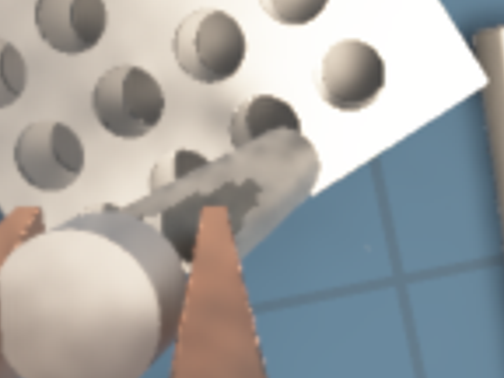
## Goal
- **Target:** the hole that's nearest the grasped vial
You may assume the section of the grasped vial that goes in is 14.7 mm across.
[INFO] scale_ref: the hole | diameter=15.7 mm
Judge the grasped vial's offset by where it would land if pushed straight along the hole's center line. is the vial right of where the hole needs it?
yes
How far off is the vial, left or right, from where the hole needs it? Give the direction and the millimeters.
6 mm right
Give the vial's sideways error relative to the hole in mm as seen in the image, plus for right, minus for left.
+6 mm
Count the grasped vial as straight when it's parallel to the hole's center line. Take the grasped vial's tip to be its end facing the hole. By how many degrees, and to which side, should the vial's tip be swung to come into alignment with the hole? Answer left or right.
5 degrees, left
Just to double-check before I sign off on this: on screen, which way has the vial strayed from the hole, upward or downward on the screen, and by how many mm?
Downward, 4 mm
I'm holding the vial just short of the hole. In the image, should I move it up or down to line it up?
up
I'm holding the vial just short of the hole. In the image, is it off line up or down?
down
